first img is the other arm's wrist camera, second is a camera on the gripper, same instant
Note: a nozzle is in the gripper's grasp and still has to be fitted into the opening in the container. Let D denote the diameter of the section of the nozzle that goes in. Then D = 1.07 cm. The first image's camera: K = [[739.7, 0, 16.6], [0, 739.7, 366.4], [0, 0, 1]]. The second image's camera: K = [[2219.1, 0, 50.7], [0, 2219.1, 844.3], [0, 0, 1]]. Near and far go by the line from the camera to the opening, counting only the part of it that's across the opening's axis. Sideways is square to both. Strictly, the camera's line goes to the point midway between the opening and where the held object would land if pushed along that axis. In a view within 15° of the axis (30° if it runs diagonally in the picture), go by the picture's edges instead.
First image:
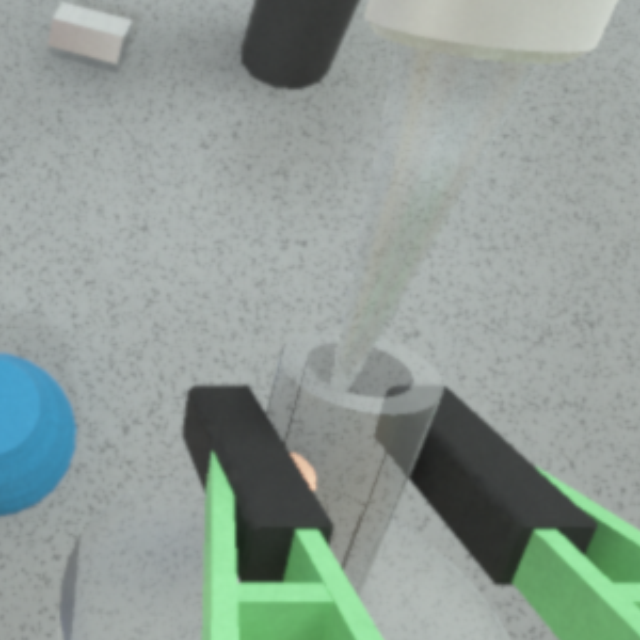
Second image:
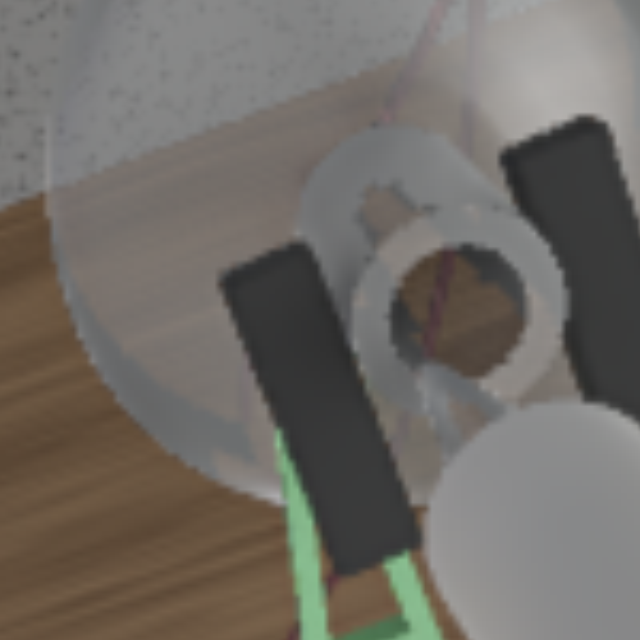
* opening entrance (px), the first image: [359, 368]
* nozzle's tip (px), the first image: [340, 385]
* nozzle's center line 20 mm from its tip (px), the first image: [405, 210]
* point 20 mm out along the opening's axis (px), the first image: [414, 197]
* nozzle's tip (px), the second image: [431, 374]
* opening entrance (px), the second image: [458, 315]
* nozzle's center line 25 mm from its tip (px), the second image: [509, 473]
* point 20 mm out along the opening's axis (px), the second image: [509, 386]
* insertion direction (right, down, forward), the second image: [-0.02, -0.47, 0.88]
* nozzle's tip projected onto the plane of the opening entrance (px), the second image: [430, 373]
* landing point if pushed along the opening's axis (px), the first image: [339, 386]

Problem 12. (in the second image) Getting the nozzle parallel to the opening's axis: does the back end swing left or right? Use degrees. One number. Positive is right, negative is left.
-3

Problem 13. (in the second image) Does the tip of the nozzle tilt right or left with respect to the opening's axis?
left

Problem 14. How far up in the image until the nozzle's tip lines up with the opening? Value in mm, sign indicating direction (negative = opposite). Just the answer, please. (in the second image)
5

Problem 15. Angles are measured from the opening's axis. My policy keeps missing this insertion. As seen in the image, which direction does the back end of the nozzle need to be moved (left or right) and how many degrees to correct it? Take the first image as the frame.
Left, 3 degrees
